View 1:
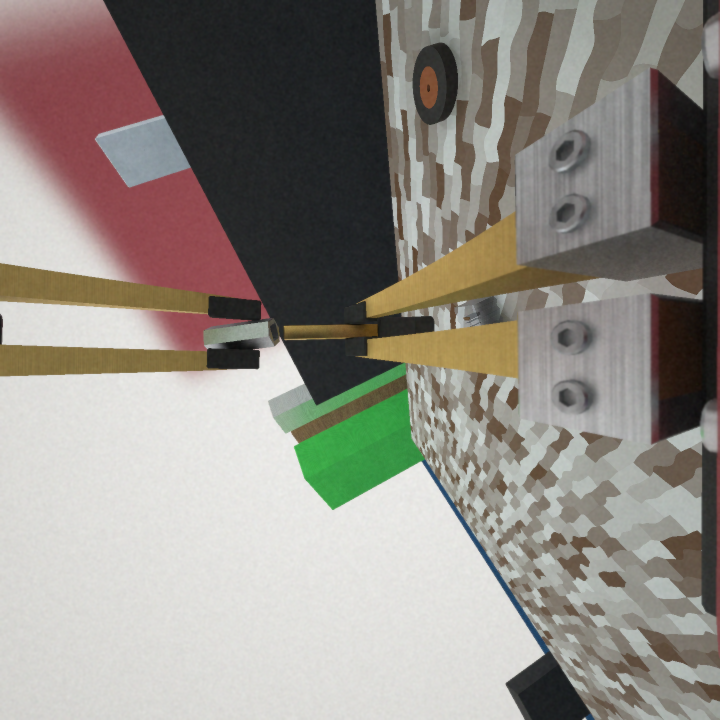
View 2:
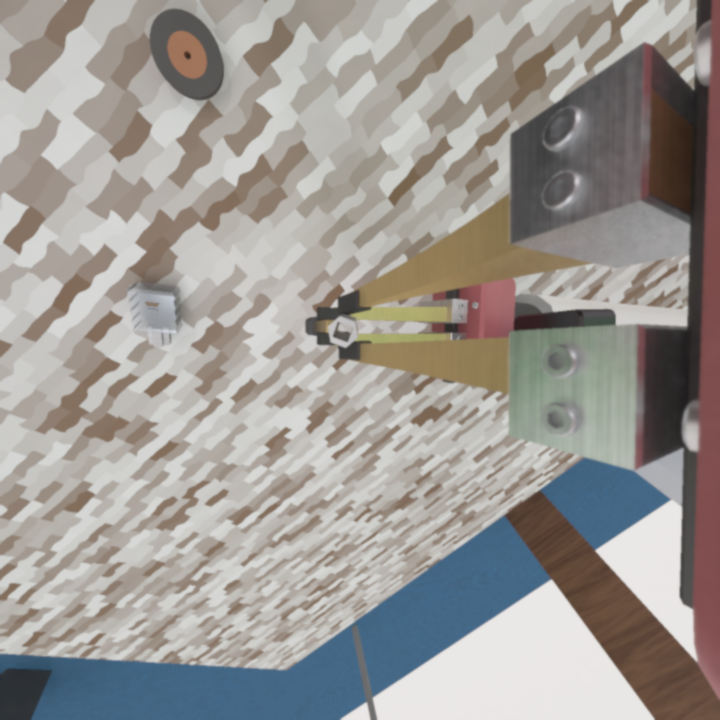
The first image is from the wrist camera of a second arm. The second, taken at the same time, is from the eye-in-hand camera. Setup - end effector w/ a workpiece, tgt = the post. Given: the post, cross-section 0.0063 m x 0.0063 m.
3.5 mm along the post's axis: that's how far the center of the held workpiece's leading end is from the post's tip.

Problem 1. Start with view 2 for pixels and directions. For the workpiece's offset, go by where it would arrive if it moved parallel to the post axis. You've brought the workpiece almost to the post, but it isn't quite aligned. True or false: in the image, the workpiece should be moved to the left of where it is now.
True

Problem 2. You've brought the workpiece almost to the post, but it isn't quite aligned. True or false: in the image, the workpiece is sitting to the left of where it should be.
False

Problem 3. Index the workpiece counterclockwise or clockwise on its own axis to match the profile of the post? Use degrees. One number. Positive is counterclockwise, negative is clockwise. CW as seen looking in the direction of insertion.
19

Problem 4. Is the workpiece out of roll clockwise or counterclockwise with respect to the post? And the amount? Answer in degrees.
Clockwise, 19 deg

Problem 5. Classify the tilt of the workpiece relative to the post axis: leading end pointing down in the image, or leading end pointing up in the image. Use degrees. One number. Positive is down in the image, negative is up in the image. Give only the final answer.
-5

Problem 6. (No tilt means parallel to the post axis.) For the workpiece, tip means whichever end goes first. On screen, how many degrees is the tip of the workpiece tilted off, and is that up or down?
5°, up

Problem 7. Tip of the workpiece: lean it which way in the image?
Left

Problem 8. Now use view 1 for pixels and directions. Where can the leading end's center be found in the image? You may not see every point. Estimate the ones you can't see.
(274, 331)

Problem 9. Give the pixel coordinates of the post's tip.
(284, 332)

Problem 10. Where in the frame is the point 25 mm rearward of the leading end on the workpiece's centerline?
(219, 339)

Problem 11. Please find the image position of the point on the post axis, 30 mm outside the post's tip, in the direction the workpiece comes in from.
(212, 334)

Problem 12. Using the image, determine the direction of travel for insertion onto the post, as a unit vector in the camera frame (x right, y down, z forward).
[0.98, -0.04, 0.17]

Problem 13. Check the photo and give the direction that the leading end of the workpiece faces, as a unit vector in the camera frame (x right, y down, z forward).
[0.99, -0.12, -0.12]

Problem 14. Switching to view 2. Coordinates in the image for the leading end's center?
(346, 326)

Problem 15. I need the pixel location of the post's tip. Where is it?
(332, 326)

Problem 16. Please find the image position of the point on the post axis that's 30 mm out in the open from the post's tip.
(347, 325)

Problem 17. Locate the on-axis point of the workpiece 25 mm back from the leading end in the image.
(343, 331)

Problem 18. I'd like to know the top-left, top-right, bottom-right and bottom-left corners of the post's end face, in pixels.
(327, 320), (338, 320), (338, 331), (327, 331)

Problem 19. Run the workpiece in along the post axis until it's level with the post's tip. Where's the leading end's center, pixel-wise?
(344, 326)

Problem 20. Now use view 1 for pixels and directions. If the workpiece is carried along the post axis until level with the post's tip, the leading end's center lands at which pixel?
(282, 331)

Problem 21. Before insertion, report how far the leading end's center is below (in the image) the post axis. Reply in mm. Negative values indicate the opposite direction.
-0.5

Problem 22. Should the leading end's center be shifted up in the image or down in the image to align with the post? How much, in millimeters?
Down, 0.5 mm

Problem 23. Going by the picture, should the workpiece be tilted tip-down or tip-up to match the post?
tip-down

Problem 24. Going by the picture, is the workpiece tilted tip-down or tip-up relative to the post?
tip-up
